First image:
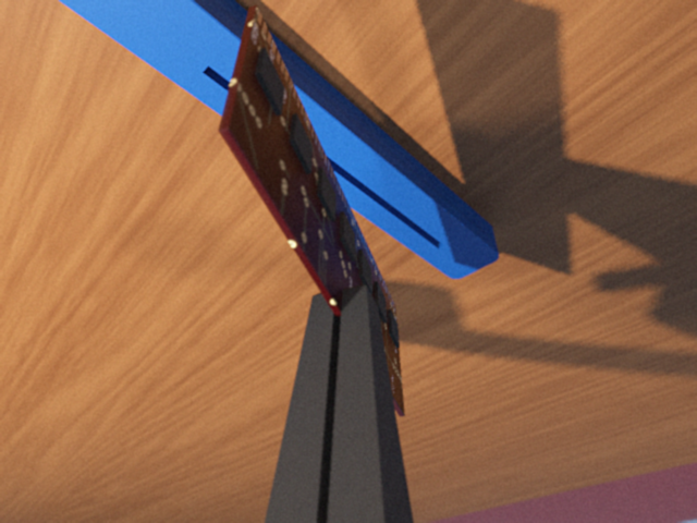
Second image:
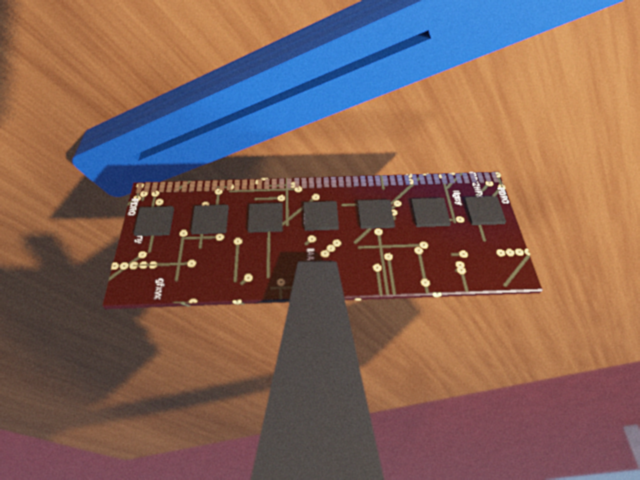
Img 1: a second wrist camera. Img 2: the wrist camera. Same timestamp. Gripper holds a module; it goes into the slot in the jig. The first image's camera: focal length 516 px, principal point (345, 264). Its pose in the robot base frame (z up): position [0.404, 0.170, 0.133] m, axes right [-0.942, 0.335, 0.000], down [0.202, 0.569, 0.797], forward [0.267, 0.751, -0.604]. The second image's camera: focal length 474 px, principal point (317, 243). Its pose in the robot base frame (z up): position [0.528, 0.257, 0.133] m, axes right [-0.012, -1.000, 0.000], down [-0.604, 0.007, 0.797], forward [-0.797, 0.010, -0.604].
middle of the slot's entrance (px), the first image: (344, 174)
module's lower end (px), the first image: (342, 196)
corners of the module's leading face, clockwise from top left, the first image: (255, 20), (263, 17), (393, 299), (388, 300)
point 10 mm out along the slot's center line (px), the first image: (344, 197)
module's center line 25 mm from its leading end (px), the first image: (343, 274)
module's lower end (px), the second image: (317, 178)
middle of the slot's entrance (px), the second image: (264, 103)
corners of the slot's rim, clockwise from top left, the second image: (135, 154), (422, 32), (425, 41), (141, 159)
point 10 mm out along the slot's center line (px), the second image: (262, 125)
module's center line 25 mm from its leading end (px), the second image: (322, 253)
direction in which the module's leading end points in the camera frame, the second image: [-0.04, -0.81, 0.59]
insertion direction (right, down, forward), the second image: [0.00, -0.80, 0.60]
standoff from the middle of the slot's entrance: 0.026 m
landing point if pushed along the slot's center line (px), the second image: (317, 117)
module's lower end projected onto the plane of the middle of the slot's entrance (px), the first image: (342, 130)
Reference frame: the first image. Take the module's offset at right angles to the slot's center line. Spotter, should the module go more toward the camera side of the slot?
No
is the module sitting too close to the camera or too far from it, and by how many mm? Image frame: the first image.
too close to the camera, 17 mm
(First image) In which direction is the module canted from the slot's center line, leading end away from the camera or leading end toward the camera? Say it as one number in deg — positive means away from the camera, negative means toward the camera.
2.7
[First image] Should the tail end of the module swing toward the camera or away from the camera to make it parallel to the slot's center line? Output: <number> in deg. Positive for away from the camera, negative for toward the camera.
2.7
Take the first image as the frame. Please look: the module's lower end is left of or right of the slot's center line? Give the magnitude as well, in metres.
left, 0.001 m
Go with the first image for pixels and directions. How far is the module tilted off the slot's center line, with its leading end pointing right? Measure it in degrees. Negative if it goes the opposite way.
-0.4
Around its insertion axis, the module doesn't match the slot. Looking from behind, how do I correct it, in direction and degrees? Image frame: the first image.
Counter-clockwise by 25.7°
